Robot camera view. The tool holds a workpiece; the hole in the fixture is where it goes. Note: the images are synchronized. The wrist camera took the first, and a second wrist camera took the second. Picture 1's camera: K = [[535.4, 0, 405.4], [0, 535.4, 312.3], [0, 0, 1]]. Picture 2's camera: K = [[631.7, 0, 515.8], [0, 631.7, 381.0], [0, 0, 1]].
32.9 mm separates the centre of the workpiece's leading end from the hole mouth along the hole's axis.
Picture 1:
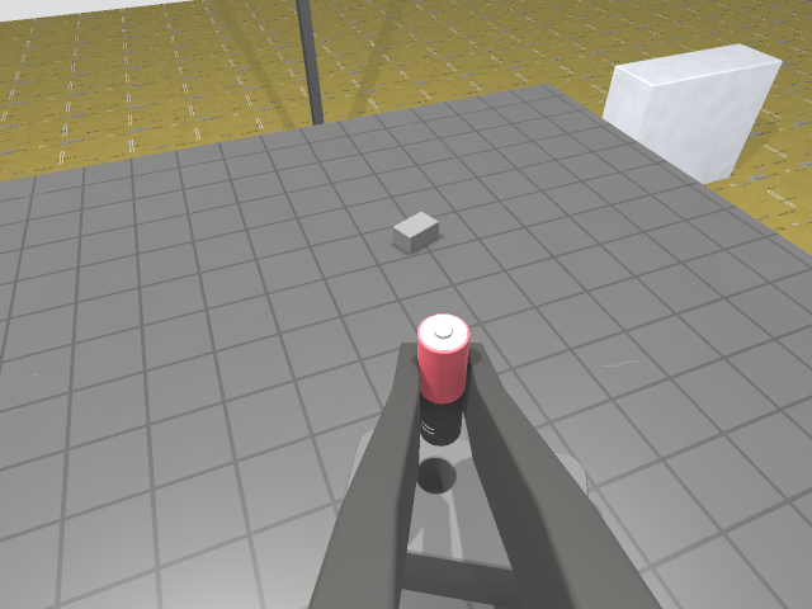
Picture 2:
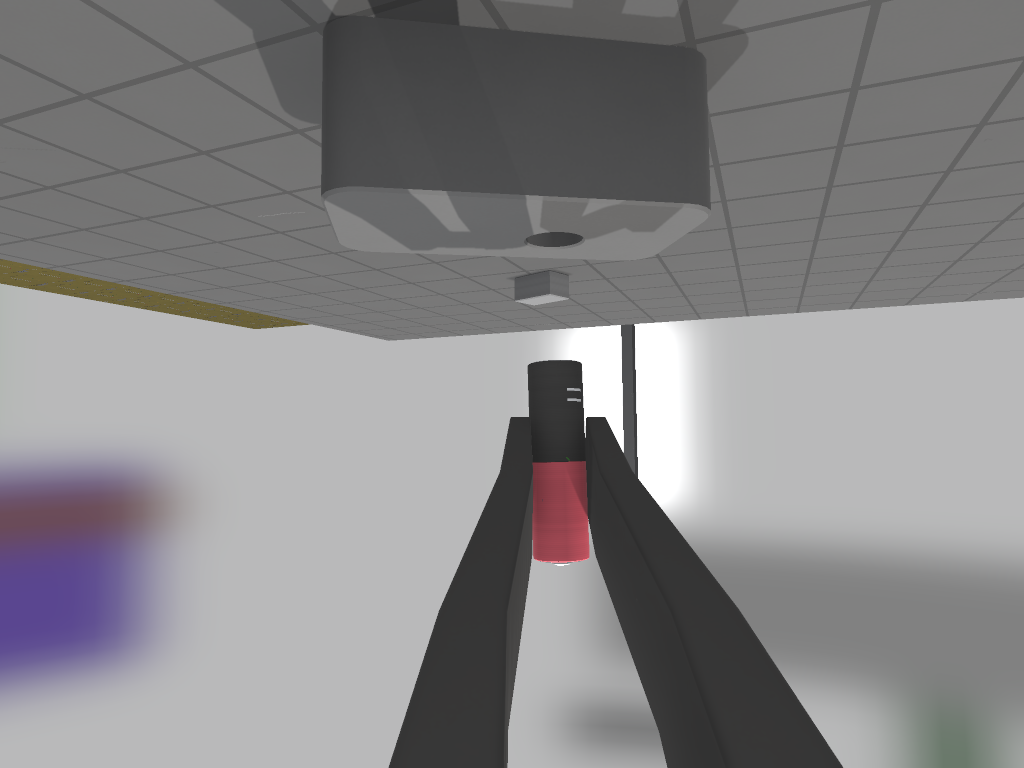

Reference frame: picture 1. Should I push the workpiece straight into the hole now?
Not yet. Tilt the workpiece's tail end 3 degrees farther from the camera, pivoting on its tip. Shift the workpiece 1 mm left and 1 mm farther from the camera. Then guide it straight in.
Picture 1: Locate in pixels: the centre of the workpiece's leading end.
(440, 427)
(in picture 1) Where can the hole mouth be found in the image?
(435, 474)
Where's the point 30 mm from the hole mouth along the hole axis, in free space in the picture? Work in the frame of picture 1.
(438, 430)
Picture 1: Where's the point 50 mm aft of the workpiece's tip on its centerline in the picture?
(443, 332)
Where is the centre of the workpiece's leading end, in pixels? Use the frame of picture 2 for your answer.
(554, 363)
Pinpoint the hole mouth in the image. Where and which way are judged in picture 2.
(554, 241)
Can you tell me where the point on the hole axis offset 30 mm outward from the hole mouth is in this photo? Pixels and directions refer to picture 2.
(556, 352)
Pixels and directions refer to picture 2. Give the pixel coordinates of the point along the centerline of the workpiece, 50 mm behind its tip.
(561, 558)
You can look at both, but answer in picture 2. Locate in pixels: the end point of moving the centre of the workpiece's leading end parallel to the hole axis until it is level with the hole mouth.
(552, 240)
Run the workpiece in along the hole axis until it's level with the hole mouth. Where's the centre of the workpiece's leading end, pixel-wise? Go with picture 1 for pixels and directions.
(437, 476)
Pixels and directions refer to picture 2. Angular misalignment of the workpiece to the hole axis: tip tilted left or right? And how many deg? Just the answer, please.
left, 1 degree
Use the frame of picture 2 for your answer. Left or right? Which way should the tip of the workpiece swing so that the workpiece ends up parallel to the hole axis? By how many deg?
right, 1 degree
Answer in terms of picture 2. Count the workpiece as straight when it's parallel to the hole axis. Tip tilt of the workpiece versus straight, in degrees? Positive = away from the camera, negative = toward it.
+3°
